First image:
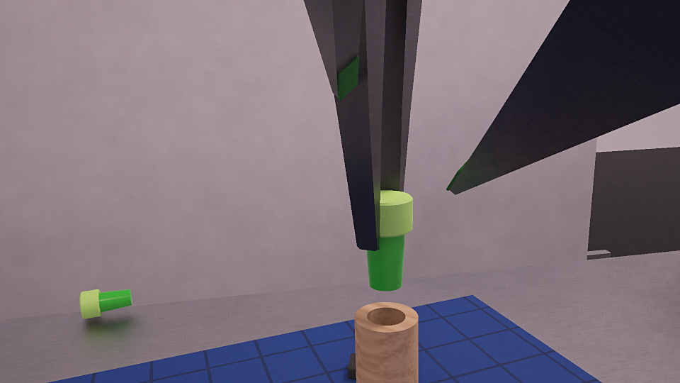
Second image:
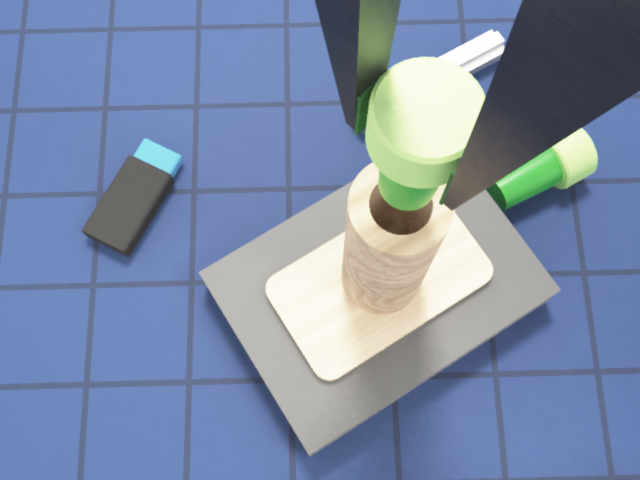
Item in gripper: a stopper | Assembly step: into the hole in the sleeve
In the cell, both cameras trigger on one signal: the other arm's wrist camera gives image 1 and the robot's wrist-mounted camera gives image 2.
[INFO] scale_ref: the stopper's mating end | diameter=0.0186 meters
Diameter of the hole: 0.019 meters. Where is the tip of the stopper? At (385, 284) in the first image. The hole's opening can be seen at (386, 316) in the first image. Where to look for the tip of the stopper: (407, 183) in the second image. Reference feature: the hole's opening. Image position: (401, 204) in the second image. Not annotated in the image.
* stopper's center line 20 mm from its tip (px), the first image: (385, 245)
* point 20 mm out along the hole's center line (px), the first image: (385, 278)
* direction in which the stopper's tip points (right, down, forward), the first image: [0.03, 0.97, 0.23]
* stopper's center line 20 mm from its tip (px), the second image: (415, 152)
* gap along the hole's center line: 16.9 mm
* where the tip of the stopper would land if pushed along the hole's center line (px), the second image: (401, 204)
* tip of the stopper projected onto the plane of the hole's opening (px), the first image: (386, 316)

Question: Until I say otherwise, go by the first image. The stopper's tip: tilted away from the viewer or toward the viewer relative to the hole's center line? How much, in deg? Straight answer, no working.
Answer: 0°

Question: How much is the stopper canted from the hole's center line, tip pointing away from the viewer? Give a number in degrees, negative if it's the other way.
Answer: 0
